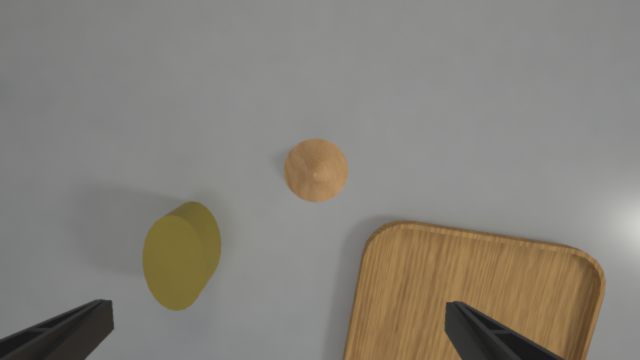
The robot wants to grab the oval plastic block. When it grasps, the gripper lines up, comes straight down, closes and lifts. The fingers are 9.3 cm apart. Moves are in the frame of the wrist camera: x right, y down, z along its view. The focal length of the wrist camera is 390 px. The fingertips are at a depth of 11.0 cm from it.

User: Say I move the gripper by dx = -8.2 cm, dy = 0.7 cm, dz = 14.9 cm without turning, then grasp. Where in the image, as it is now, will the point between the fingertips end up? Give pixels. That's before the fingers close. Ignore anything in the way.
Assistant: [179, 248]

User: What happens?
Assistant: It's held firmly, and lifts cleanly.

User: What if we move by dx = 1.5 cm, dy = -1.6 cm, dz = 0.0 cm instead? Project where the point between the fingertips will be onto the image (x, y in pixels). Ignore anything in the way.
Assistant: [333, 259]

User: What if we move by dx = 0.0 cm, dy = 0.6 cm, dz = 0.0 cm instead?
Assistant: [279, 336]

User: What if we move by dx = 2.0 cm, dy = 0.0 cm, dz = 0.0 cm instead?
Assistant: [352, 315]

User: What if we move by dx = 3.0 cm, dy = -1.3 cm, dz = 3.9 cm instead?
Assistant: [369, 246]
